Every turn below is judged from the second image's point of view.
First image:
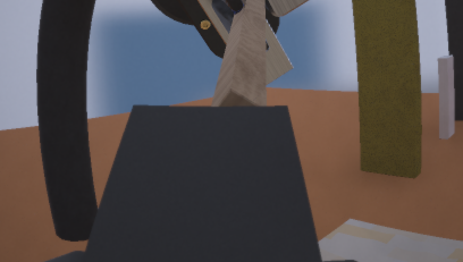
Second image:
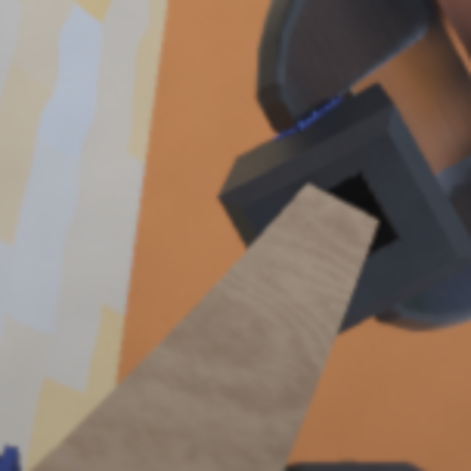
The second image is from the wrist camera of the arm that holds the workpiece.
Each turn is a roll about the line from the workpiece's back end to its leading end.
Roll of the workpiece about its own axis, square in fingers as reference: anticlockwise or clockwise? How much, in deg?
clockwise, 28.1 degrees

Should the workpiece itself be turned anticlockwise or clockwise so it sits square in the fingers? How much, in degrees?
anticlockwise, 28.1 degrees
